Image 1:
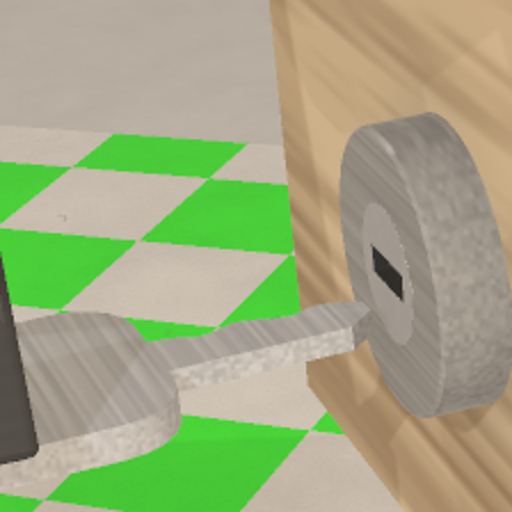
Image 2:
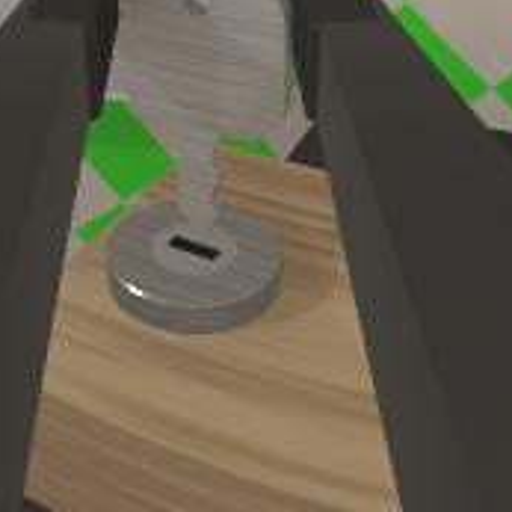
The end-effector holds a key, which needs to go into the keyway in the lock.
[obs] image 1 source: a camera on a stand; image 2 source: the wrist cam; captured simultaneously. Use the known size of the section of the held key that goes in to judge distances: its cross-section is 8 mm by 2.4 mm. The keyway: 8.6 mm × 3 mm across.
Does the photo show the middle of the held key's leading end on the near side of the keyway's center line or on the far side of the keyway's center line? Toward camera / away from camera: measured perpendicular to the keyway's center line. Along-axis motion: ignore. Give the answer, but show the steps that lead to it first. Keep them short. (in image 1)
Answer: Image 1: tip at [368, 316], keyway at [387, 273]
Image 2: tip at [204, 224], keyway at [194, 248]
Let g be the gap along the axis, d the offset away from image 1's camera, and s the offset downward in image 1
s ≈ 3.7 mm
In image 1 it looks 2.7 mm out along the axis: 0.96 g + 0.28 d = 2.7
In image 2 it looks 1.7 mm across the axis (right is positive): 1.0 d + 0.05 s = 1.7
Solving: g = 2.4 mm, d = 1.5 mm
Final answer: Far side
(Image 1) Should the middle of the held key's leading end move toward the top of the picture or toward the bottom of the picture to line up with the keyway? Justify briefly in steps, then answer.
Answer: Tip at [368, 316], keyway at [387, 273]
Gap along the axis ≈ 2.4 mm
Pushed straight in, it lands at [392, 311]
Its miss has a component of 38.3 px toward the bottom of the picture
Scale that way ≈ 10.45 px/mm
Offset = 38.3 / 10.45 = 3.7 mm
Final answer: Up
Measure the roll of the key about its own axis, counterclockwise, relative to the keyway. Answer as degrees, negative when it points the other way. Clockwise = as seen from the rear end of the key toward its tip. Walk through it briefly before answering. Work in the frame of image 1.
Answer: Across its tip, its midline runs from [366, 305] to [369, 328]
Matched to the keyway, that would run from [366, 305] to [369, 327]
So it's rolled about 2° counterclockwise
Final answer: 2
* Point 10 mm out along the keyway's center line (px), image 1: [288, 294]
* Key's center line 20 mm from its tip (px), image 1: [169, 364]
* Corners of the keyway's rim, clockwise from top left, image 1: [371, 243], [402, 275], [404, 304], [374, 271]
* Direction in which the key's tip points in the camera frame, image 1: [0.95, -0.21, 0.23]
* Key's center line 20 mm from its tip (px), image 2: [202, 130]
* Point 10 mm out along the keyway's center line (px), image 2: [194, 204]
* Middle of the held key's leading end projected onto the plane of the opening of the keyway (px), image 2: [204, 235]
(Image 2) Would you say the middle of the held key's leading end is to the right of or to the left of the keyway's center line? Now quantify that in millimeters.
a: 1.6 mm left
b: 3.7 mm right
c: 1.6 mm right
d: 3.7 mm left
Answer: c
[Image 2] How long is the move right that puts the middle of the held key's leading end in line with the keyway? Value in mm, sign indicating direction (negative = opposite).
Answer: -1.6
